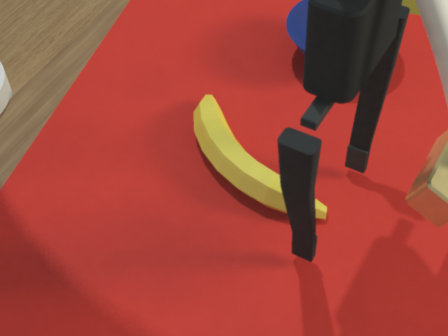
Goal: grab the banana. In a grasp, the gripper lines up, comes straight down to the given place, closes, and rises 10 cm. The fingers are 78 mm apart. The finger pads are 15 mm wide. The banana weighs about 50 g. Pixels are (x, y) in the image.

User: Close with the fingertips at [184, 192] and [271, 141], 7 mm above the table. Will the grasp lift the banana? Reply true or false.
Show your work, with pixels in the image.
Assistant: Way in: clear.
The fingers overlap it by 16 mm from their tips.
Width at the pads: 27 mm
Once gripped, the pads press on it head-on.
Weight: about 50 g
Center of mass: [239, 158], 6 mm horizontally from the middle of where it's gripped
The pads can hold that.
Answer: true
